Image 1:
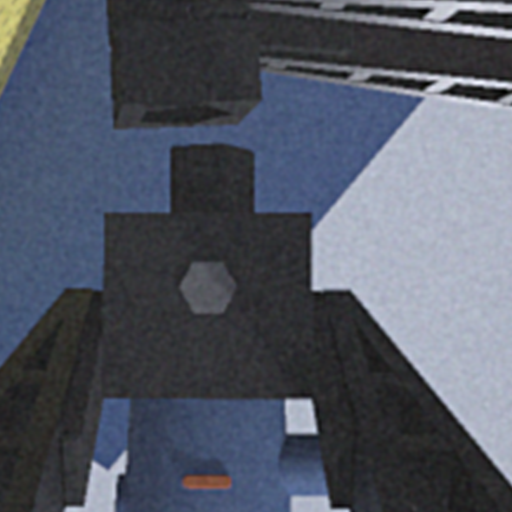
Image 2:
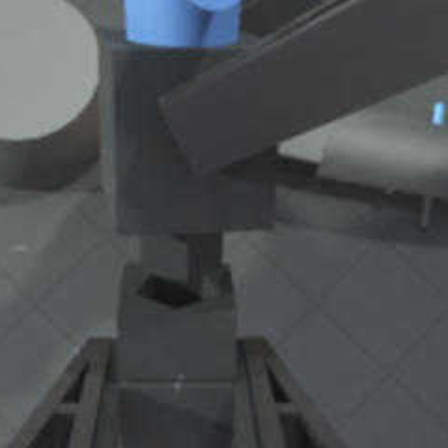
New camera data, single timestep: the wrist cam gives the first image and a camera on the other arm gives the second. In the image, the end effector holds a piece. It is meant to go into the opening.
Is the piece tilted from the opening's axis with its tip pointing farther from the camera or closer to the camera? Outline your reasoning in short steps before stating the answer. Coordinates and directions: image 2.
Tip at (179, 267)
30 mm back along its center line: (181, 44)
If it were straight, that would be at (180, 47)
The difference has a component of 3.0 px farther from the camera
At about 1.47 px/mm, that's 3.0 / 1.47 = 2.0 mm
Its back end leans asin(2.0 / 30) = 4° that way, so its tip points closer to the camera
Answer: Closer

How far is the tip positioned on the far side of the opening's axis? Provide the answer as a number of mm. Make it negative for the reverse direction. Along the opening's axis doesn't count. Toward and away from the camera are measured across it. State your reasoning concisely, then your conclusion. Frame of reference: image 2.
Image 2: tip at (179, 267), opening at (176, 288)
Image 1: tip at (208, 150), opening at (184, 115)
Let g be the gap along the axis, d the offset away from image 2's camera, and s the offset to the right in image 2
s ≈ 0.4 mm
In image 2 it looks 2.9 mm out along the axis: 0.9 g + 0.45 d = 2.9
In image 1 it looks 2.8 mm across the axis (right is positive): -0.99 d + 0.15 s = 2.8
Solving: g = 4.6 mm, d = -2.8 mm
Answer: -2.8

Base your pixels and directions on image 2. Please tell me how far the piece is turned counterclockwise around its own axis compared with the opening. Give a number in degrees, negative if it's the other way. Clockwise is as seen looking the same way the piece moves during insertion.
9
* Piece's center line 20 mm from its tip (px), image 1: (207, 307)
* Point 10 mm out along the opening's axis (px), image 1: (189, 193)
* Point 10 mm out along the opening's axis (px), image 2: (176, 224)
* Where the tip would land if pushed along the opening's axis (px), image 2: (179, 296)
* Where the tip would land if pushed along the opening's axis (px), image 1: (206, 114)
